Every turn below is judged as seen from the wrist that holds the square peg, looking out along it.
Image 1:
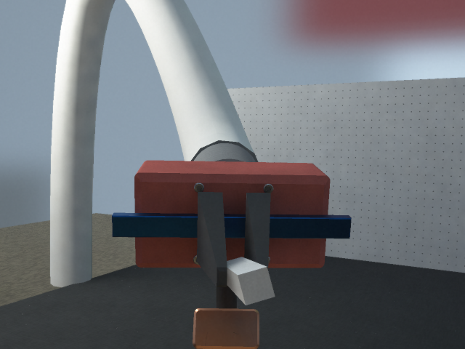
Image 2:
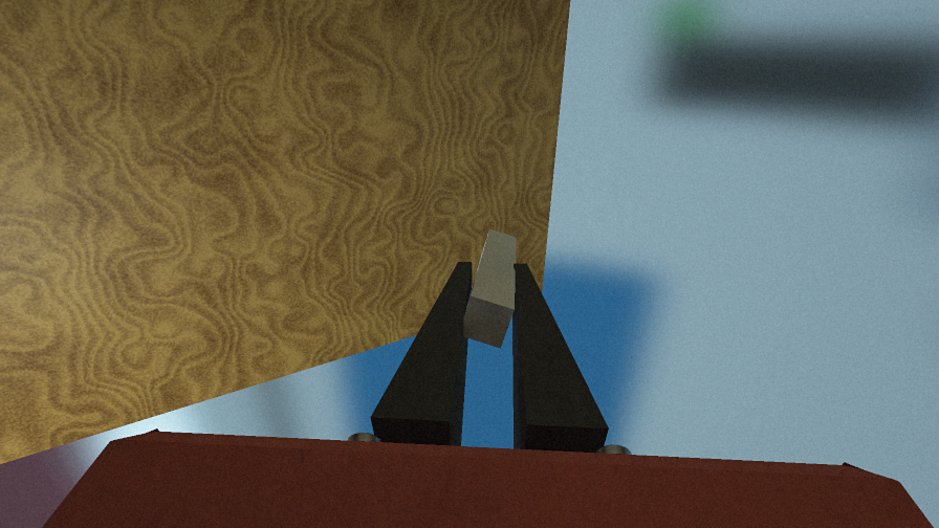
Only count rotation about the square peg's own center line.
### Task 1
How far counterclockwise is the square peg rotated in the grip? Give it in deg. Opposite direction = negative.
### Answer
-16

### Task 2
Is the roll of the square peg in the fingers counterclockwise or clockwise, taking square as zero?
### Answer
Clockwise

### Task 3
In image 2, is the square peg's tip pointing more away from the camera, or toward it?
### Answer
Away
